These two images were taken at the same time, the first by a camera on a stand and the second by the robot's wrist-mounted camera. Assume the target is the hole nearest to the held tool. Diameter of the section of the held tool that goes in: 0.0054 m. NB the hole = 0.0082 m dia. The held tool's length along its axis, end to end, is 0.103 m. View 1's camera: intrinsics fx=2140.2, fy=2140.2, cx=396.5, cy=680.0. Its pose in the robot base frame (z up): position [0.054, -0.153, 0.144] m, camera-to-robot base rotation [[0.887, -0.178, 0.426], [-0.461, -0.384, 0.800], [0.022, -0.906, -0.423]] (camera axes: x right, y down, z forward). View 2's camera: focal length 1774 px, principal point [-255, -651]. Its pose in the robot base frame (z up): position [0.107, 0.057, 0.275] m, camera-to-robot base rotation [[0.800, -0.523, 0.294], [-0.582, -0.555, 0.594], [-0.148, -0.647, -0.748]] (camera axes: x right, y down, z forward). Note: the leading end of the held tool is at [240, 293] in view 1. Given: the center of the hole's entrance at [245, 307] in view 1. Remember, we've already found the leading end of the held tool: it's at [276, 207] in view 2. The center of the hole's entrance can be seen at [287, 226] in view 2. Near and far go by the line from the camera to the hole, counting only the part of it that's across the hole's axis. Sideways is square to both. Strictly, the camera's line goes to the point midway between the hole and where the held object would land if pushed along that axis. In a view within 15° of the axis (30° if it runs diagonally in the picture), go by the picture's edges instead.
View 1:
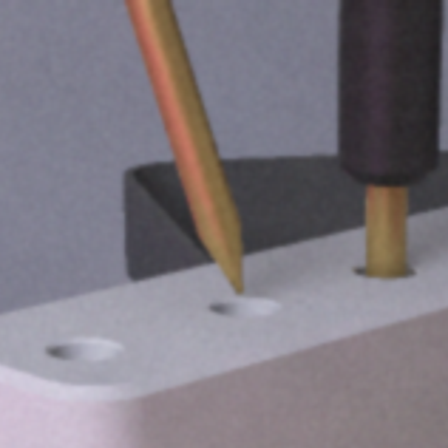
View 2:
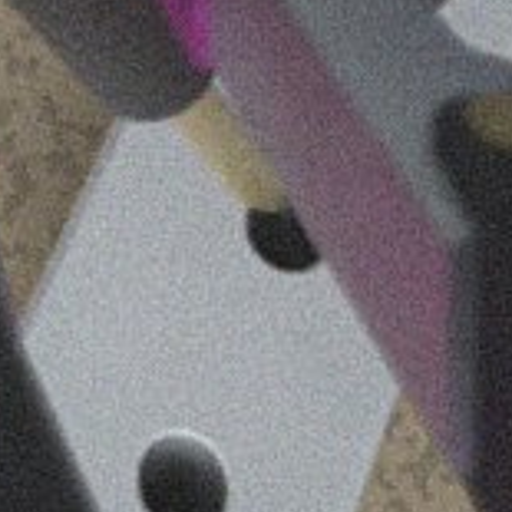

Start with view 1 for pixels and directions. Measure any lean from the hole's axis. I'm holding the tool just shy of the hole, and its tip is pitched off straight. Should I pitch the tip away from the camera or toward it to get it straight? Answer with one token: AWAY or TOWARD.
AWAY
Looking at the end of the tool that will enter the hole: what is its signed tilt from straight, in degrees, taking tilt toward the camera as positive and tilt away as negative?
9°
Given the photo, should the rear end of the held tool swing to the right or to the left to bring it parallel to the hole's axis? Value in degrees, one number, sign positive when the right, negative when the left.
+17
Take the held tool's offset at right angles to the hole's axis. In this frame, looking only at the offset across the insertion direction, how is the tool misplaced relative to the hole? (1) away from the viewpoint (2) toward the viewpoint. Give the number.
1
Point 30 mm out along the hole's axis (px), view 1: [243, 55]
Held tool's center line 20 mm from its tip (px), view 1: [189, 132]
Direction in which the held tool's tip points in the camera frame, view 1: [0.28, 0.92, 0.28]
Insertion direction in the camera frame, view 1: [-0.02, 0.91, 0.42]
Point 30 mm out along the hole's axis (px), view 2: [314, 133]
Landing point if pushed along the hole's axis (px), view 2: [275, 210]
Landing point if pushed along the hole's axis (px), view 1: [240, 303]
